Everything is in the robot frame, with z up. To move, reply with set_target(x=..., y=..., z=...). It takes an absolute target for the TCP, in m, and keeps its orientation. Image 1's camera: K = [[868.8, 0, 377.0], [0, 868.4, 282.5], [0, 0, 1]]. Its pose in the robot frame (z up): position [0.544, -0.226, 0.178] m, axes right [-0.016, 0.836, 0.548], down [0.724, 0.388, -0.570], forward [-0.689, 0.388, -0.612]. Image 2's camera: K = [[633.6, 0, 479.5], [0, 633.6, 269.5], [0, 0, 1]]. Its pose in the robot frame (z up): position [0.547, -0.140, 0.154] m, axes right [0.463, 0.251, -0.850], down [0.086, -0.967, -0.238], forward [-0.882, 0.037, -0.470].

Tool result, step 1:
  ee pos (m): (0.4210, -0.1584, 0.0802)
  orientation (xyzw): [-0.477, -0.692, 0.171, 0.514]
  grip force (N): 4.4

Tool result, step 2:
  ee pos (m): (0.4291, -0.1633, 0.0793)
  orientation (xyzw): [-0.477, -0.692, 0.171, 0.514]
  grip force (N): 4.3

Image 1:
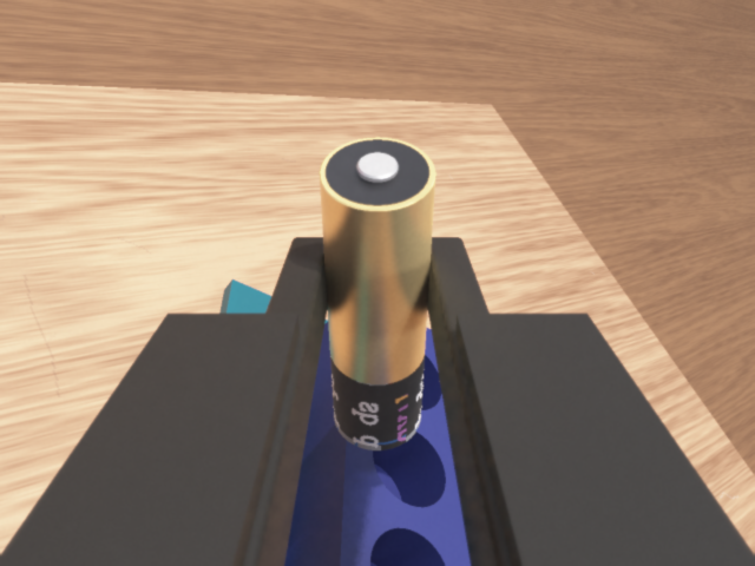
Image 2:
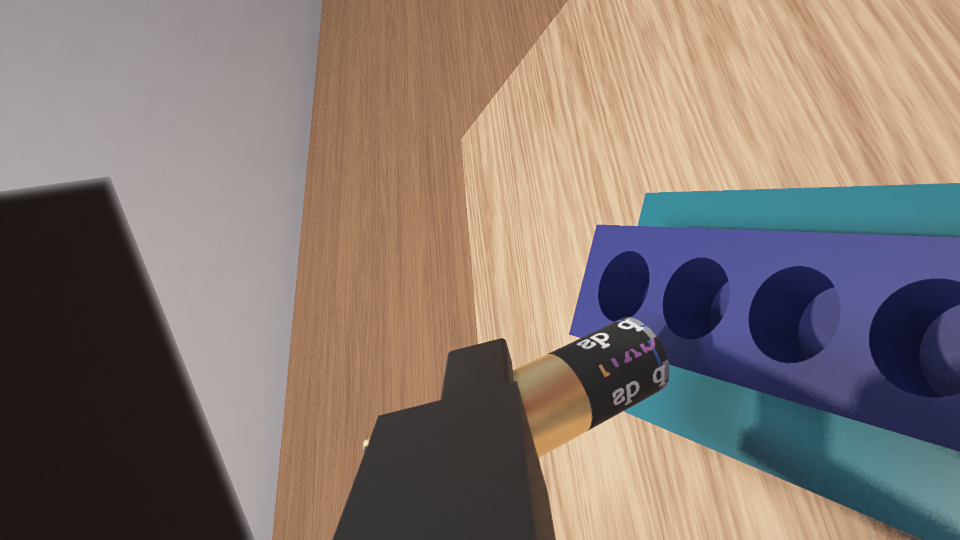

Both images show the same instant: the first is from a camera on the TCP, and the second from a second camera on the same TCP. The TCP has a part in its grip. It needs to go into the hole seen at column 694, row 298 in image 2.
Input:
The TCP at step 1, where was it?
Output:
(0.4210, -0.1584, 0.0802)

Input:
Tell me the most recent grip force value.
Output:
4.3 N

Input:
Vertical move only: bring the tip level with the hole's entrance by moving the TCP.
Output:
set_target(x=0.4291, y=-0.1633, z=0.0685)
